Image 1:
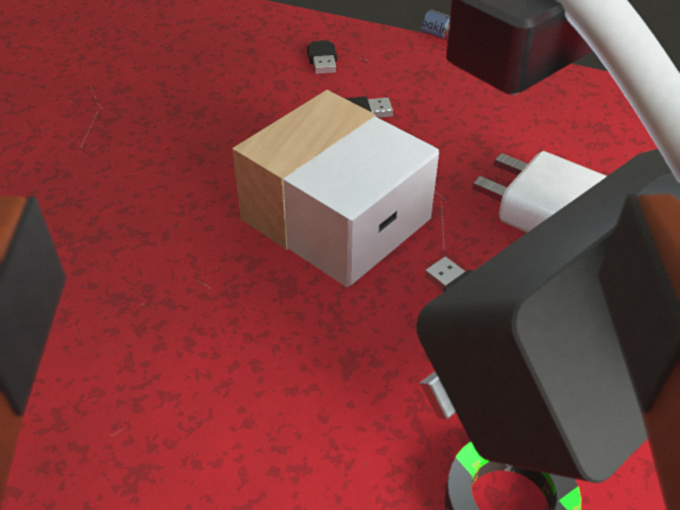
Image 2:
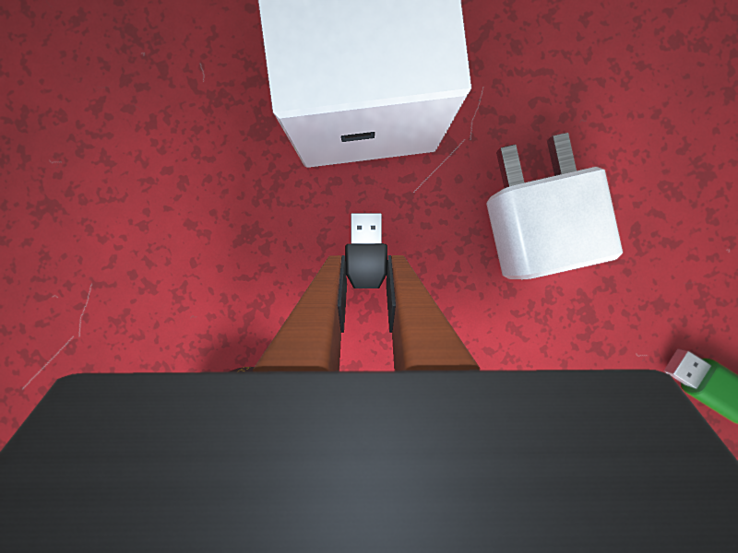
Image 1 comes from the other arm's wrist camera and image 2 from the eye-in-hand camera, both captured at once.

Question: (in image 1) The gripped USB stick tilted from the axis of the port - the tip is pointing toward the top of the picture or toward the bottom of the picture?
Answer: Up

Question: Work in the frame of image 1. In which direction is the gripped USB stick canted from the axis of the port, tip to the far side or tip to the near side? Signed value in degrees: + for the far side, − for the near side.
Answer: 4.2

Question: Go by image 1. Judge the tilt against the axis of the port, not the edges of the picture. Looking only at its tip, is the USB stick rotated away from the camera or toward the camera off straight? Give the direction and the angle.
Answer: Away from the camera, 4.2°

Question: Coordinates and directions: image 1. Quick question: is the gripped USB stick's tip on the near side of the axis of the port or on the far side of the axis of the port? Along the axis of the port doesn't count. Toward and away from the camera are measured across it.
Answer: Far side

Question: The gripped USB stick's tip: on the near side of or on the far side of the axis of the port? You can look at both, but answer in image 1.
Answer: Far side
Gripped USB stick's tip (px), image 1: (435,266)
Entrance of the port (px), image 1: (387,221)
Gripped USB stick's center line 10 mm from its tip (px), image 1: (452,279)
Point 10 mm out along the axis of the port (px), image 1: (406,232)
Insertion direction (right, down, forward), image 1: [-0.75, -0.48, 0.46]
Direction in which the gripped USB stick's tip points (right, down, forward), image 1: [-0.66, -0.55, 0.52]
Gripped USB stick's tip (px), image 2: (366,214)
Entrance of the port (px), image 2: (358,136)
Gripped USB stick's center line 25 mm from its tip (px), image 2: (366,276)
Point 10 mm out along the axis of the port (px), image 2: (361,164)
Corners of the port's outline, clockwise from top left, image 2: (340,135), (375,131), (374,138), (341,142)
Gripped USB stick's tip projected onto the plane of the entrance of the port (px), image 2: (357,148)
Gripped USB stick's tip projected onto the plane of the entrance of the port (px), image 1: (386,237)

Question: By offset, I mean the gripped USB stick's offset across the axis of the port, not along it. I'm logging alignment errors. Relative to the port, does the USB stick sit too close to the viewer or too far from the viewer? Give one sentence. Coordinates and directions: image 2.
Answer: It sits too far from the viewer.

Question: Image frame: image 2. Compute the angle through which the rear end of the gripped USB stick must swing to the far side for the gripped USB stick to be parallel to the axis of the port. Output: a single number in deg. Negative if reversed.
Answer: -0.3
